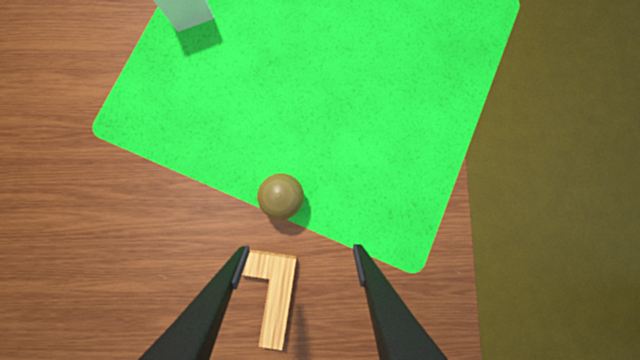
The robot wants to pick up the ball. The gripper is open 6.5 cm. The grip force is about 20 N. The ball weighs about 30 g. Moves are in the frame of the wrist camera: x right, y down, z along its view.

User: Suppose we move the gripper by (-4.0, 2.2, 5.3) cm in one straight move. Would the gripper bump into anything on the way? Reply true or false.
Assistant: false

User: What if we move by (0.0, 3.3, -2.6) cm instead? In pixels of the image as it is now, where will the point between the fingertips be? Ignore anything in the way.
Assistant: (297, 322)

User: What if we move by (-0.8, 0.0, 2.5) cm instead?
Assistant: (293, 238)

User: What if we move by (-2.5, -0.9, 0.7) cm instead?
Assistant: (264, 231)

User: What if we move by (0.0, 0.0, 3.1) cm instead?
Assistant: (304, 236)
